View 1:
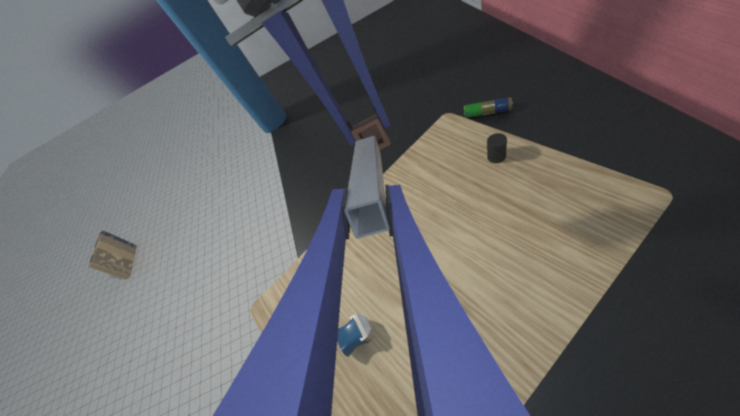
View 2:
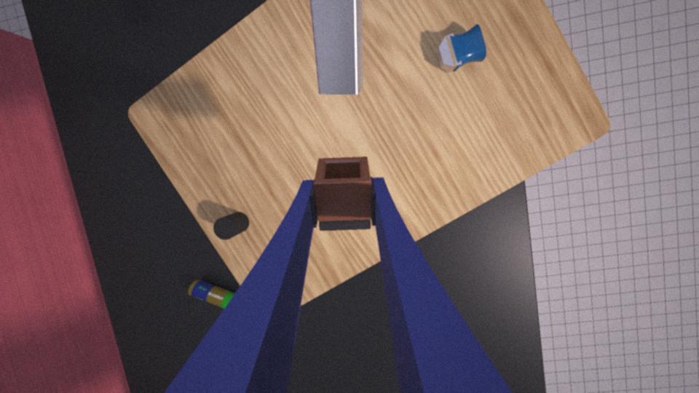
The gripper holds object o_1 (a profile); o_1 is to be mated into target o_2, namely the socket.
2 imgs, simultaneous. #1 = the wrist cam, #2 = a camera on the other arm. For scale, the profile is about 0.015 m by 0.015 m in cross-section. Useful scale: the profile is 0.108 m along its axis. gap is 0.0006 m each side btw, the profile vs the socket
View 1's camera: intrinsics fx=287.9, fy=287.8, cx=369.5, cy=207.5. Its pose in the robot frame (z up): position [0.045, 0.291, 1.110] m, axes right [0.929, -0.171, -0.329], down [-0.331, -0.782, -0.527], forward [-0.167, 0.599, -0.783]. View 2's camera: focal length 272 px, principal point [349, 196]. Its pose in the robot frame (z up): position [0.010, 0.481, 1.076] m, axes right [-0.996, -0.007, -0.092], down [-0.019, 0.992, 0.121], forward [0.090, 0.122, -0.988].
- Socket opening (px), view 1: [371, 138]
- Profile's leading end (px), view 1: [368, 148]
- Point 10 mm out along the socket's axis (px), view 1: [371, 141]
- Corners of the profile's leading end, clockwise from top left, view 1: [355, 141], [375, 135], [380, 154], [361, 160]
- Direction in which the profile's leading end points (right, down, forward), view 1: [0.00, -0.46, 0.89]
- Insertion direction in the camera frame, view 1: [0.00, -0.46, 0.89]
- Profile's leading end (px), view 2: [341, 89]
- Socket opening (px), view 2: [342, 168]
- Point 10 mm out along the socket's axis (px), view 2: [341, 148]
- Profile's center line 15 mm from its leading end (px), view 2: [339, 45]
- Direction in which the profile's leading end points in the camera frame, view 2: [0.04, 0.83, 0.56]
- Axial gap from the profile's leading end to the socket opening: 36.0 mm
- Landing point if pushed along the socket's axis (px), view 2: [345, 171]
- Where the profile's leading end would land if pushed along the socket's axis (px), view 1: [368, 136]
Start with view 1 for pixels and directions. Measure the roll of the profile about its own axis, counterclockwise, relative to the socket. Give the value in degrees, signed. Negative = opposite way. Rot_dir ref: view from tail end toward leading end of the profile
-10
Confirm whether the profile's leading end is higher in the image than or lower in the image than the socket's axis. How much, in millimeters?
1.6 mm higher
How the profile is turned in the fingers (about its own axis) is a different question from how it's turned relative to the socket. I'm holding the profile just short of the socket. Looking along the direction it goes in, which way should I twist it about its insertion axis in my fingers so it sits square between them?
Clockwise
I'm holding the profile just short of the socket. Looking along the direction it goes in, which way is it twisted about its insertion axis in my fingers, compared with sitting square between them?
Counterclockwise
